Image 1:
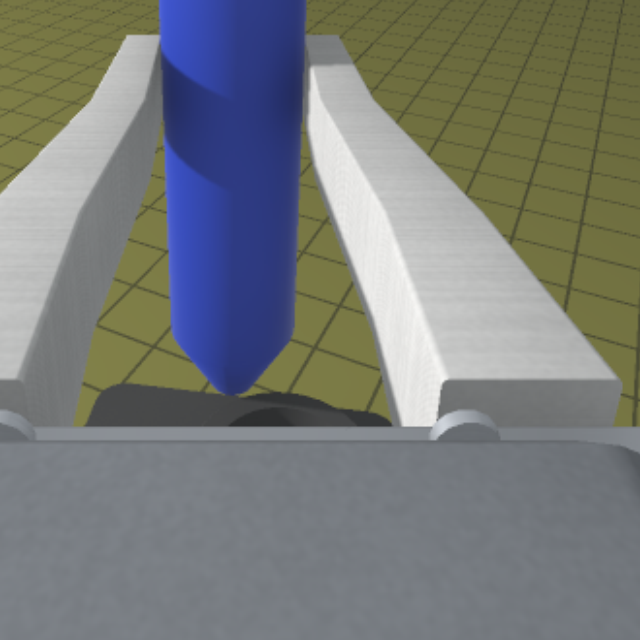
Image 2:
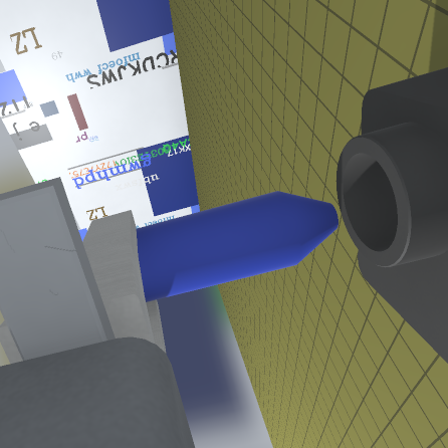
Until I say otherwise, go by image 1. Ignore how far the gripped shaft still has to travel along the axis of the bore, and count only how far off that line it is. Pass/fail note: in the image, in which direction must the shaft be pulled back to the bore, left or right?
Right
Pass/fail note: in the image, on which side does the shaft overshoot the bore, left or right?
Left
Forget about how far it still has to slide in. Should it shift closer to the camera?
Yes
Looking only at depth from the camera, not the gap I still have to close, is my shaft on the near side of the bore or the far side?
It's on the far side.
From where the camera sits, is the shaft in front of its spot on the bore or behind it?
behind
